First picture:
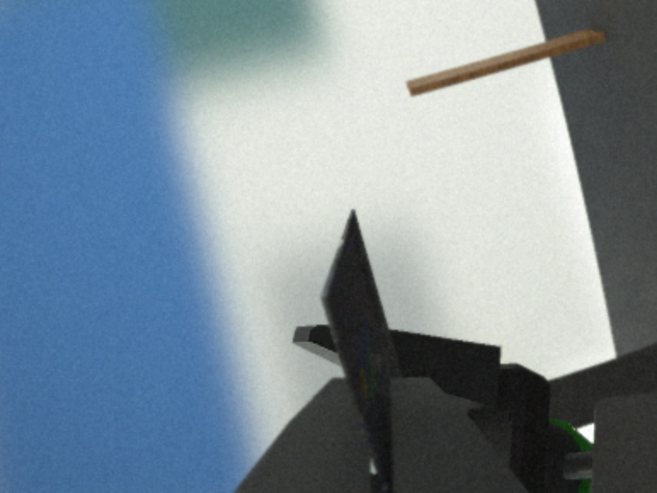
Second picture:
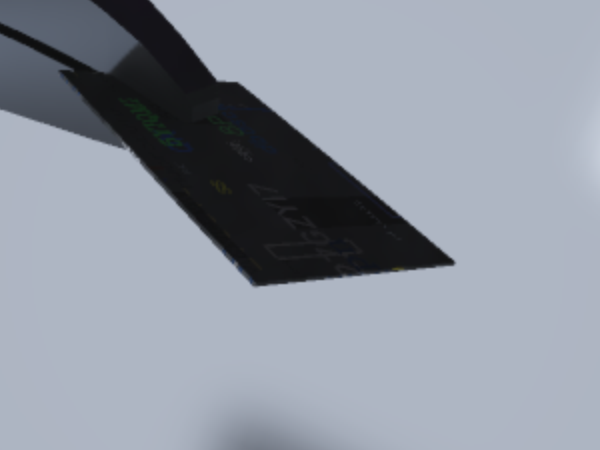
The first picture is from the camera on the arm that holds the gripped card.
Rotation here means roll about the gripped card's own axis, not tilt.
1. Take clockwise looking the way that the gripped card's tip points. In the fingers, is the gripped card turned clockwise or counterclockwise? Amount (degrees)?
Counterclockwise, 15.1°
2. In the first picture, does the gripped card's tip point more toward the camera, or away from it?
Away
